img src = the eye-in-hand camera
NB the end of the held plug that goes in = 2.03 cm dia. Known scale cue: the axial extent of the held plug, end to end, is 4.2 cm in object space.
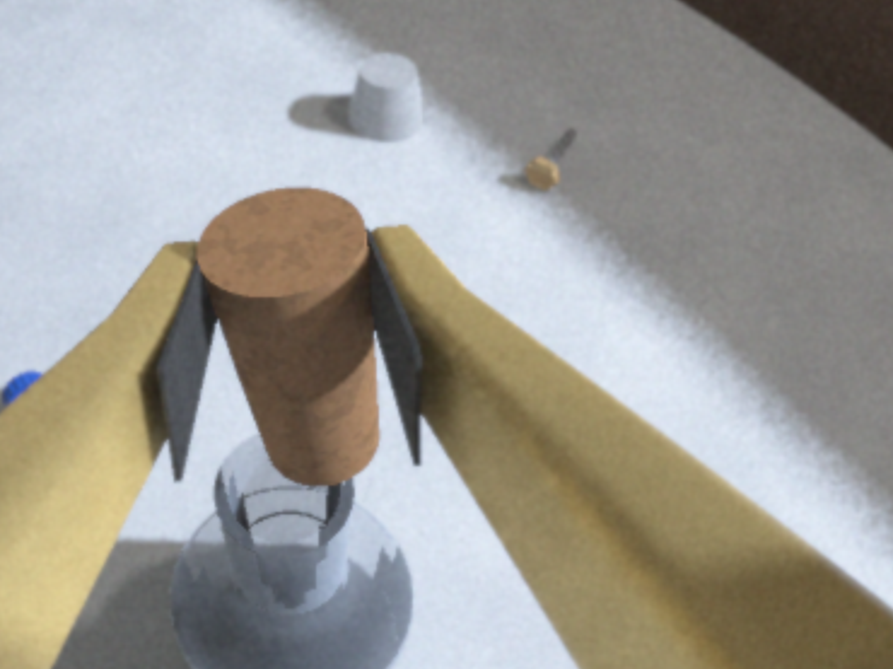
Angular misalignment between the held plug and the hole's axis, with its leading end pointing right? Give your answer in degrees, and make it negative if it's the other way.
8
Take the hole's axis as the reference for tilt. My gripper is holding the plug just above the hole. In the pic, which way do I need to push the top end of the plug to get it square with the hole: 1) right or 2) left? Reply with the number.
1
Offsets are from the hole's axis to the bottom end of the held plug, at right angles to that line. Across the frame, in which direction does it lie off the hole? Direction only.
right
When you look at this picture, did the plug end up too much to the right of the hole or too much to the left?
right
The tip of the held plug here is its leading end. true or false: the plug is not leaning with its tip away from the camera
true
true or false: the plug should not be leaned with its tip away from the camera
false
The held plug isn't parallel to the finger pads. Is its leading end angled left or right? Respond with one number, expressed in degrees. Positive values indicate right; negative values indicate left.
5
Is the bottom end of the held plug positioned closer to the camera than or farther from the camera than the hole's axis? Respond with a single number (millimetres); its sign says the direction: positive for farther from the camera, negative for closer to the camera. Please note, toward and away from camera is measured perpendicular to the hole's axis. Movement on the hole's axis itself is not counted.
0.3
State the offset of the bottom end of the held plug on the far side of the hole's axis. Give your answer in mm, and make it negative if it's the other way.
0.3
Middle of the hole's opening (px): [283, 490]
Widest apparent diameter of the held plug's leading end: 114 px
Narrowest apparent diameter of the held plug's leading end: 90 px
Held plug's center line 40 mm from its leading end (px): [283, 251]
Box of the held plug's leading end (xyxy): [266, 395, 379, 486]
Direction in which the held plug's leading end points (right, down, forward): [0.16, 0.77, 0.61]
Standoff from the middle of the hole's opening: 20.3 mm
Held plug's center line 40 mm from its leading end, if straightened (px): [326, 288]
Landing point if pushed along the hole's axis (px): [321, 488]
